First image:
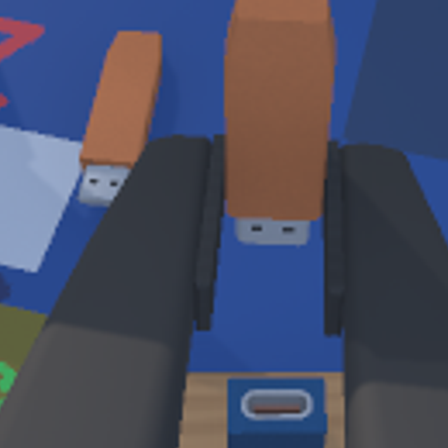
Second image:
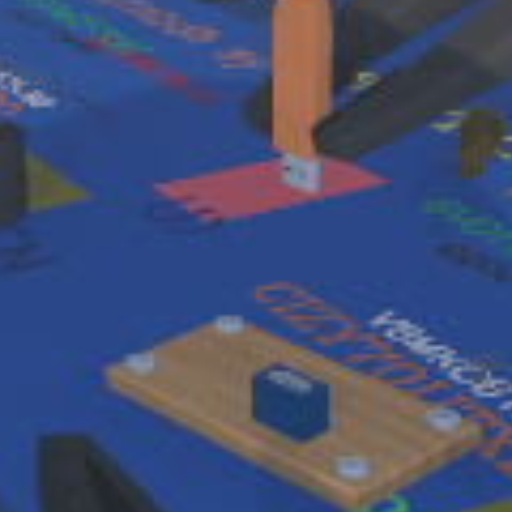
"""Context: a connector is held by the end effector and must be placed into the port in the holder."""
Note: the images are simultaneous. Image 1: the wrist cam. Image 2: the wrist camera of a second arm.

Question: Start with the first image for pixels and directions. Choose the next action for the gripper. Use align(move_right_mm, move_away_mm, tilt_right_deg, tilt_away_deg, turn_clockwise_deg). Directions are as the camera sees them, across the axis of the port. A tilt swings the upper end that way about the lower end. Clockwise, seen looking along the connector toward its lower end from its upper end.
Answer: align(1.7, 0.1, 0, -1, -3)
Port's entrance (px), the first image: x=276, y=404
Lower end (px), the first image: x=272, y=236
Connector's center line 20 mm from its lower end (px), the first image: x=277, y=127
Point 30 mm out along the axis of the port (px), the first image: x=283, y=293
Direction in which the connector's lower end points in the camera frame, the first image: [-0.04, 0.74, 0.68]
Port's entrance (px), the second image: x=290, y=380
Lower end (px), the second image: x=300, y=186
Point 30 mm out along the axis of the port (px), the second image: x=293, y=244
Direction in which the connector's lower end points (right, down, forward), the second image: [0.08, 0.92, 0.39]
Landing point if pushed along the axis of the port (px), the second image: x=296, y=383
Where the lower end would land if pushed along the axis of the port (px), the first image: x=265, y=404
